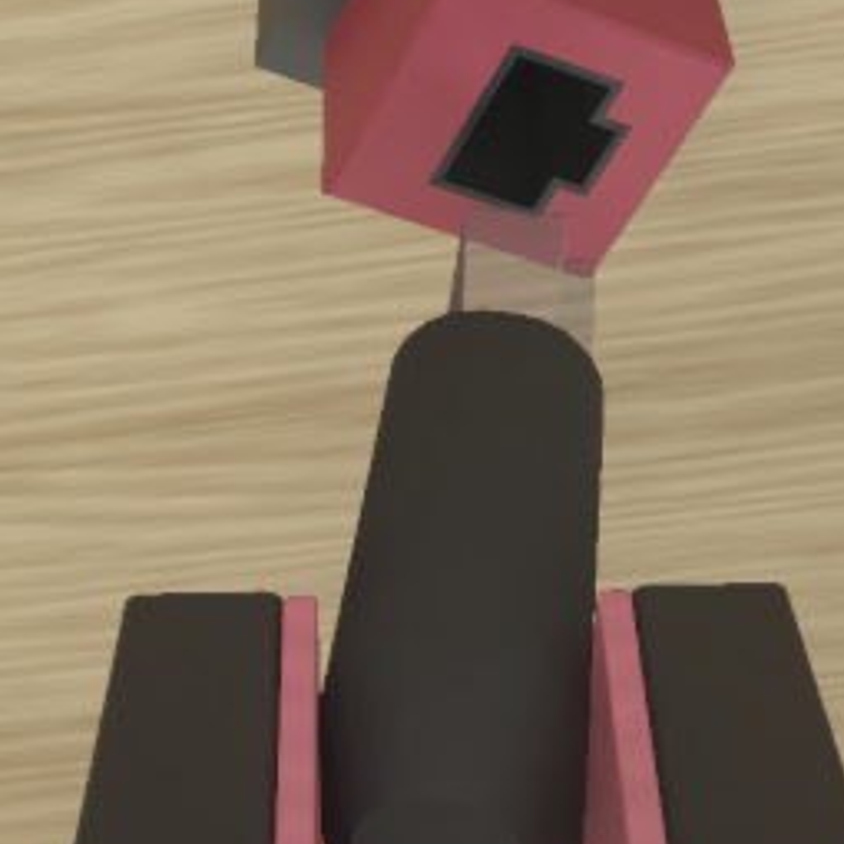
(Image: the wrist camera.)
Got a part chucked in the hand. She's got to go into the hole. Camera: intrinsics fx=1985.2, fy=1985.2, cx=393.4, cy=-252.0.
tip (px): (513, 283)
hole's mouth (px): (525, 133)
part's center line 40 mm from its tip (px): (452, 761)
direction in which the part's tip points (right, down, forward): [0.13, -0.32, 0.94]
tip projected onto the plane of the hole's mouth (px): (504, 196)
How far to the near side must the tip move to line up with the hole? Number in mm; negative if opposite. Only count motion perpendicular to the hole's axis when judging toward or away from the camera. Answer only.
5.5
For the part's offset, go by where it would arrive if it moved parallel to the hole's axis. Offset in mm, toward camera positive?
-5.5 mm
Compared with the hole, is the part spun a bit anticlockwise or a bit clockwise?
anticlockwise
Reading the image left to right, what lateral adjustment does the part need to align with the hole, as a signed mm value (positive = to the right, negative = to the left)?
+1.9 mm
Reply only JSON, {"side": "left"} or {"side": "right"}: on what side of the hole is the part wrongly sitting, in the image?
{"side": "left"}
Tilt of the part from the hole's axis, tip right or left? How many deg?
right, 7°
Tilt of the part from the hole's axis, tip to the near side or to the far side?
far side
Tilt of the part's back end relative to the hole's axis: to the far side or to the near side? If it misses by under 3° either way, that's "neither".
near side
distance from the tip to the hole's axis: 5.8 mm
